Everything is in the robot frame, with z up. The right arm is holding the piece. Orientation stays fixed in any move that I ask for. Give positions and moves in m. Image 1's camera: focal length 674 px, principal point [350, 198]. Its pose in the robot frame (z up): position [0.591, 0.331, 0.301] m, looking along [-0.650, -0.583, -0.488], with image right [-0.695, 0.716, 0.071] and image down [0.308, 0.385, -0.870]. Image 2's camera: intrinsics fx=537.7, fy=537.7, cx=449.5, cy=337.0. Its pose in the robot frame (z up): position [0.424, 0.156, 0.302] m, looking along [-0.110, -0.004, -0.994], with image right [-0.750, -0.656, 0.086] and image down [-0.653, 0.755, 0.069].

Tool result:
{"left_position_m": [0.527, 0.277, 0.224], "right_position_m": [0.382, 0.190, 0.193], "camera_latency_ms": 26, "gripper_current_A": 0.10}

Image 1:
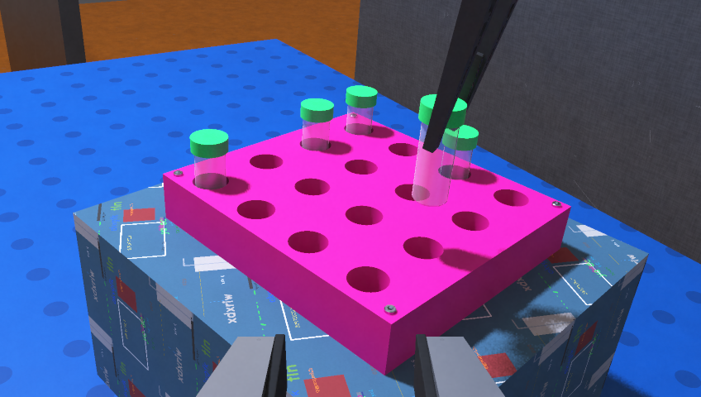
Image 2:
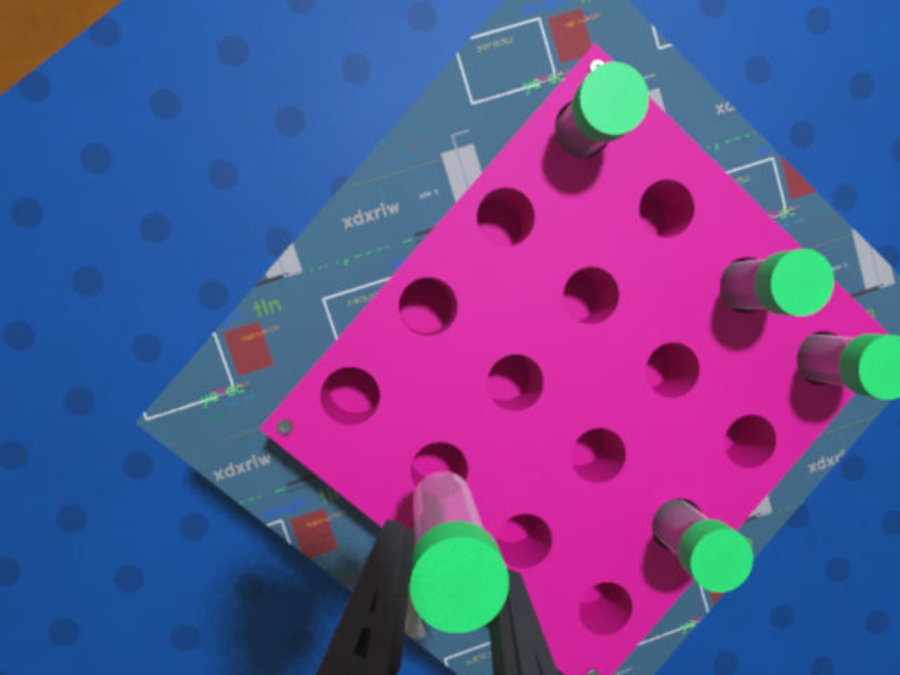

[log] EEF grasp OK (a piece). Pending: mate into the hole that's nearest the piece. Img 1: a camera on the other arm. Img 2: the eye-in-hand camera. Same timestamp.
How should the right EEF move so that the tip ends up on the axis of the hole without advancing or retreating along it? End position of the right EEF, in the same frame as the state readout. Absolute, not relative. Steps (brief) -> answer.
Now at [0.382, 0.190, 0.193]
Move by [-0.001, 0.000, 0.000]
x: 0.382 - 0.001 = 0.381
y: 0.190 + 0.000 = 0.190
z: 0.193 + 0.000 = 0.193
Final answer: [0.381, 0.190, 0.193]
